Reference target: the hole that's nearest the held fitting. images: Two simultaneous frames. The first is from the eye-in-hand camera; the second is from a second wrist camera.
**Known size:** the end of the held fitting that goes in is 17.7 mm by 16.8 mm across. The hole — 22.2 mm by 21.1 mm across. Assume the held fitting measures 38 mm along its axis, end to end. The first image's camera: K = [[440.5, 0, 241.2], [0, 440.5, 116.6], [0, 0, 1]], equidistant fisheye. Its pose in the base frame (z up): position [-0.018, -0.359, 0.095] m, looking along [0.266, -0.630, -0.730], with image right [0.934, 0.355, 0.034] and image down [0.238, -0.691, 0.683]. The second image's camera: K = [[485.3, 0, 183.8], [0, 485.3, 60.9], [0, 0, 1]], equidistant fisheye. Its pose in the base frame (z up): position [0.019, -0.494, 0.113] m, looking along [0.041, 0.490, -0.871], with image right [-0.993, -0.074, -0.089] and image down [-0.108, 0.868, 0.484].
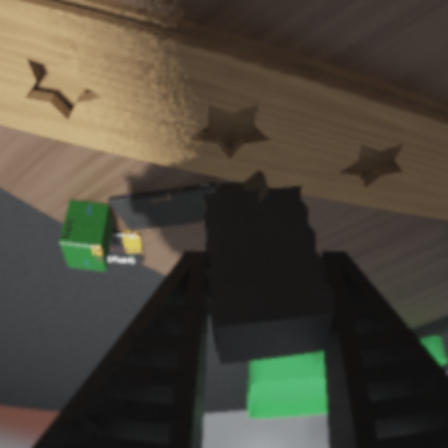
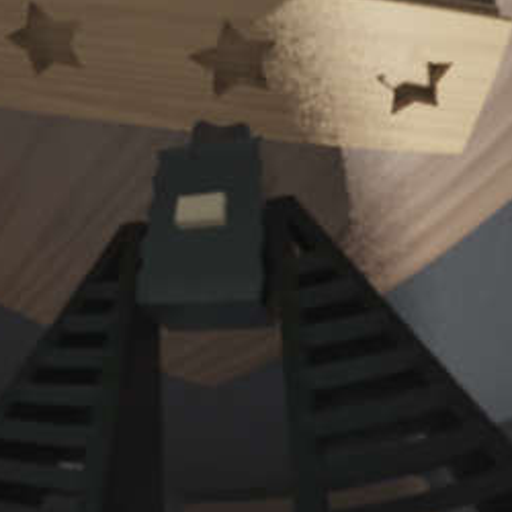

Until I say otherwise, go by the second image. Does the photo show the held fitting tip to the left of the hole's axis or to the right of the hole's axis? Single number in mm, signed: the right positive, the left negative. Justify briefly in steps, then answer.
Tip at [221, 140], hole at [234, 61]
Gap along the axis ≈ 24.4 mm
Pushed straight in, it lands at [223, 78]
Its miss has a component of 11.0 px to the left
Scale that way ≈ 4.12 px/mm
Offset = 11.0 / 4.12 = 2.7 mm
Final answer: -2.7

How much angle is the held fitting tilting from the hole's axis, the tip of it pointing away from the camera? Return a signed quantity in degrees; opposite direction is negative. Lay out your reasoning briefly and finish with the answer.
If it were straight, the held fitting would be seen about 38° from end-on
It's seen about 50° from end-on
Its rear end leans 50 - 38 = 12° further from the camera, so its tip points nearer to the camera
Final answer: -12

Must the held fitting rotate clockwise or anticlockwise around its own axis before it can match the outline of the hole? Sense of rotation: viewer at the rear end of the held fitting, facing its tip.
Clockwise

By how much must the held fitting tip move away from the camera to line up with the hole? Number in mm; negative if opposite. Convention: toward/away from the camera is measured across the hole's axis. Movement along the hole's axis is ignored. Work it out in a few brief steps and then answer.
The second image: tip at [221, 140], hole at [234, 61]
The first image: tip at [249, 194], hole at [231, 130]
Let g be the gap along the axis, d the offset away from the second image's camera, and s the offset to the right in the second image
s ≈ -2.7 mm
In the second image it looks 15.8 mm out along the axis: 0.48 g + 0.87 d + 0.02 s = 15.8
In the first image it looks 14.5 mm out along the axis: 0.7 g - 0.69 d - 0.18 s = 14.5
Solving: g = 24.6 mm, d = 4.6 mm
Final answer: -4.6

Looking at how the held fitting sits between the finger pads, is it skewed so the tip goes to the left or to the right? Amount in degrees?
Right, 6°

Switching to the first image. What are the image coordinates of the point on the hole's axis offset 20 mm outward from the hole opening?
[232, 189]

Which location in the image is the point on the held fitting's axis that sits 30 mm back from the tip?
[268, 305]

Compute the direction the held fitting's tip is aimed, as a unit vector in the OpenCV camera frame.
[-0.10, -0.53, 0.84]

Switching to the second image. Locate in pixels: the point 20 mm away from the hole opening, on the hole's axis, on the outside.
[234, 109]

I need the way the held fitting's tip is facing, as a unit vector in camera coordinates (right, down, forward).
[0.10, -0.65, 0.76]

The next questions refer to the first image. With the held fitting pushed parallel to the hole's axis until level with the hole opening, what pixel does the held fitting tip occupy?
[245, 119]

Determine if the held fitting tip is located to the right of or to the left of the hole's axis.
Right

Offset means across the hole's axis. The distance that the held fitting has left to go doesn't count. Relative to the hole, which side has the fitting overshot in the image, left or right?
Right
